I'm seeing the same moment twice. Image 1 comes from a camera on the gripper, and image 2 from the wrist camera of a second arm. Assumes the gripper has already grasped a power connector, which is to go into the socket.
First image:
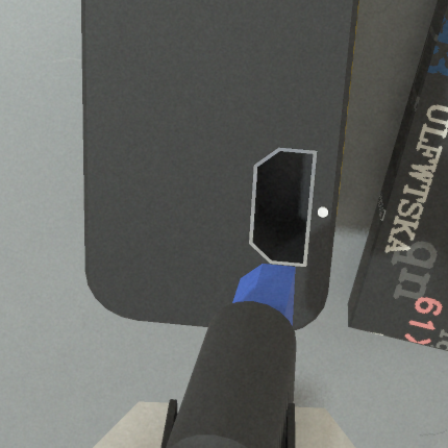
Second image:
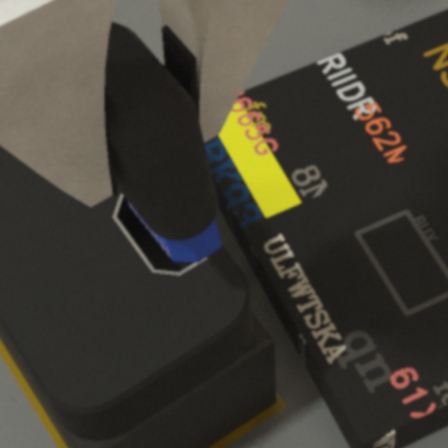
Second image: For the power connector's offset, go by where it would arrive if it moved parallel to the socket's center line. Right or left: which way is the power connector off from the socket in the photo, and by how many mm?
Right, 3.6 mm
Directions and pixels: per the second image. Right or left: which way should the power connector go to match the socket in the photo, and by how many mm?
Left, 3.6 mm
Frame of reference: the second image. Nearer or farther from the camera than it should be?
nearer
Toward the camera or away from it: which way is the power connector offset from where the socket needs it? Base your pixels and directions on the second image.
Toward
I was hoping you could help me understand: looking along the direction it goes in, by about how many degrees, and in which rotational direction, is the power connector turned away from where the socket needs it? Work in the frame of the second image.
2° counterclockwise
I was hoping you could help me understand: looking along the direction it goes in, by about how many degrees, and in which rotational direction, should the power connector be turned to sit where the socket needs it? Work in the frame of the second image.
2° clockwise
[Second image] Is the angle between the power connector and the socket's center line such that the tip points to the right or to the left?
Right
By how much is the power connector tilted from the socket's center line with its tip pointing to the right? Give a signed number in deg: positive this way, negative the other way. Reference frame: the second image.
3
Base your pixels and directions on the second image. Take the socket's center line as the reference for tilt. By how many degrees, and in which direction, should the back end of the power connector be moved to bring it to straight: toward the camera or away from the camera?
2°, away from the camera
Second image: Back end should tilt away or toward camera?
away
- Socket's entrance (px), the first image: x=281, y=207
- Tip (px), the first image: x=266, y=319
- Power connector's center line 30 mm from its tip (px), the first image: x=235, y=438
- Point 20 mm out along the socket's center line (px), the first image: x=273, y=262
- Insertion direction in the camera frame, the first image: [0.06, -0.39, 0.92]
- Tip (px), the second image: x=170, y=220
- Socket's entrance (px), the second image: x=154, y=231
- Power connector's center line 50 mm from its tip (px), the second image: x=123, y=73
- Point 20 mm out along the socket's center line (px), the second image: x=144, y=182
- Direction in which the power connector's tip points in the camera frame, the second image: [0.06, 0.47, 0.88]
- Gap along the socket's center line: 20.9 mm
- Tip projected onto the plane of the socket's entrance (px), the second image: x=179, y=269
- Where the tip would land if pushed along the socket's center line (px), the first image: x=274, y=258
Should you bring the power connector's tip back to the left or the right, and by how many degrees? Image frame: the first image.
The left, 4°
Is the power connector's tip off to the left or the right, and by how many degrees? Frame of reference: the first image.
The right, 4°
